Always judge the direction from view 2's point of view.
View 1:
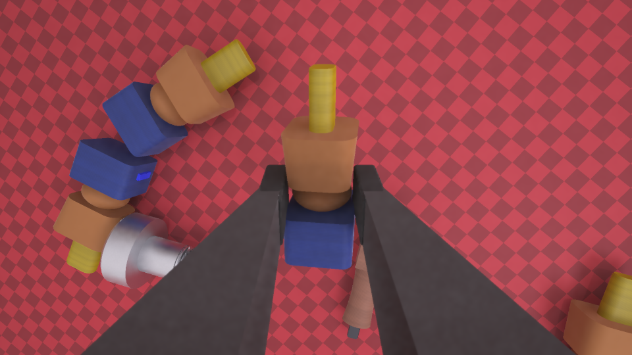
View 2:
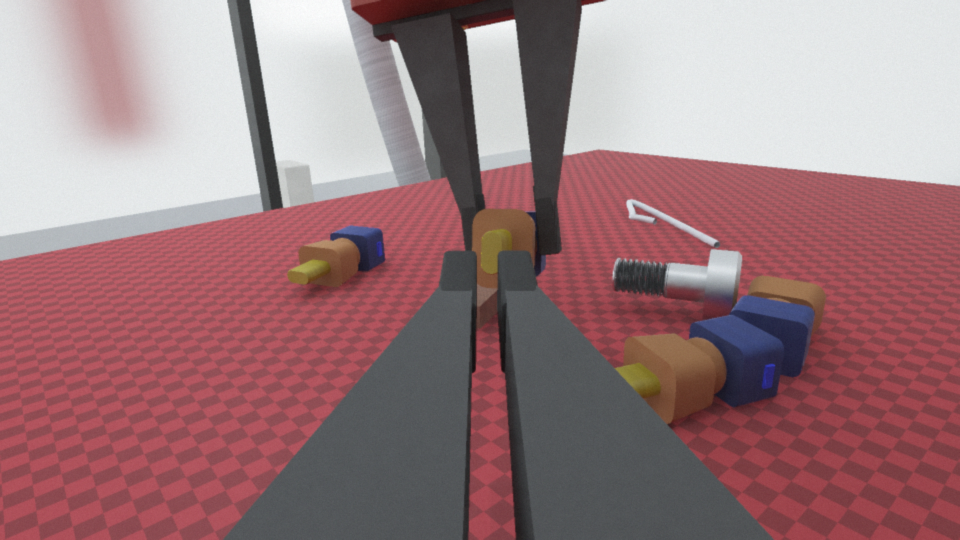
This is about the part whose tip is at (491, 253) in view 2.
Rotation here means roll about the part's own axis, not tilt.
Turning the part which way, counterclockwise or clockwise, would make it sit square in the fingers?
counterclockwise
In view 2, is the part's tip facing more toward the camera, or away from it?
toward
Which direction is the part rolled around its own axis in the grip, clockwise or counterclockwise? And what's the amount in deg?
8° clockwise
